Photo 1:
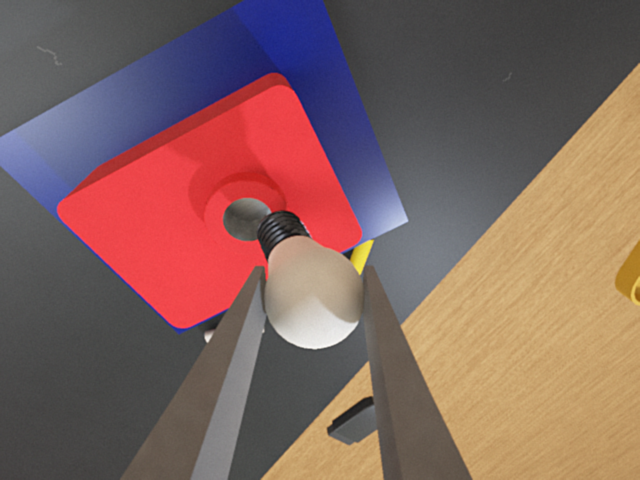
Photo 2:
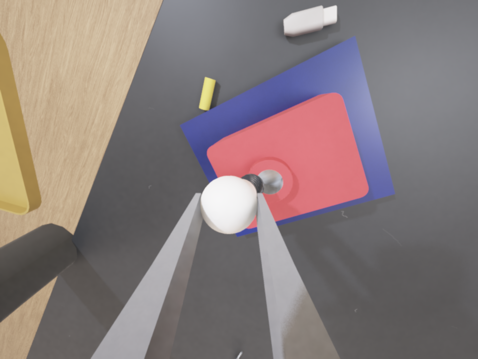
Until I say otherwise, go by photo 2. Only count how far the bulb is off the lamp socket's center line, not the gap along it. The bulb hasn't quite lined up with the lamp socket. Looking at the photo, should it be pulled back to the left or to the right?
It should be pulled back to the right.
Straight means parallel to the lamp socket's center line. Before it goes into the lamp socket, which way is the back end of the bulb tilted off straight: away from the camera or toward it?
The back end is tilted 4° toward the camera.
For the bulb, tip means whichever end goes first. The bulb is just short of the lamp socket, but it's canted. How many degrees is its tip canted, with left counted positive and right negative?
-13°
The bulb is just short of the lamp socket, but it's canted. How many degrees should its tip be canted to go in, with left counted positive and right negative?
+13°
